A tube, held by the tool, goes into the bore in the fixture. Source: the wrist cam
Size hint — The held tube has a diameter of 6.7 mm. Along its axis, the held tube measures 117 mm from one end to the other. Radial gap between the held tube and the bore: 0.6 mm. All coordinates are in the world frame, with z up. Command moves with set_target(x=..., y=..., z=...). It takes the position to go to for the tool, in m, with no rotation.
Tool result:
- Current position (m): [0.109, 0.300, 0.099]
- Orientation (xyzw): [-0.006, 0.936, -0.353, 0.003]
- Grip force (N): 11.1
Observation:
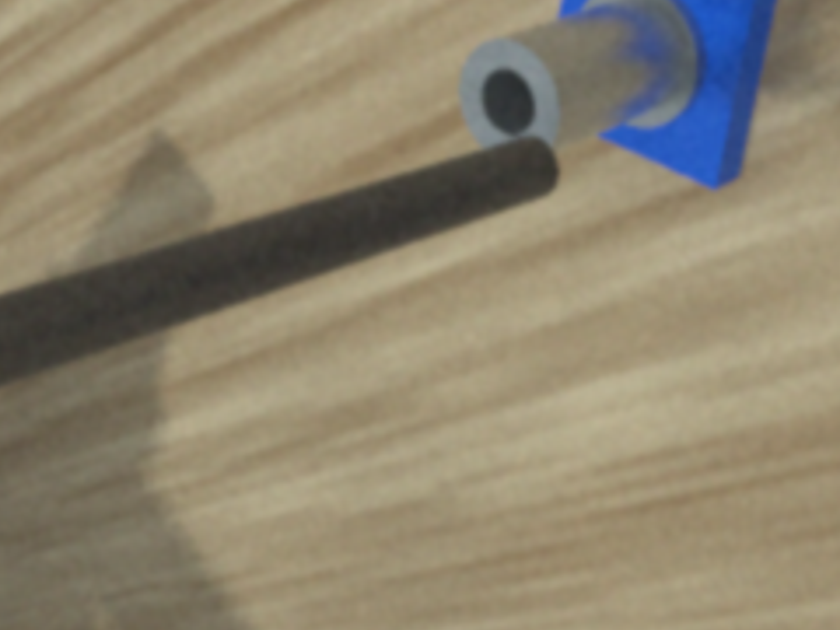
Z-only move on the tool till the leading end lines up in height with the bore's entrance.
set_target(x=0.109, y=0.300, z=0.089)
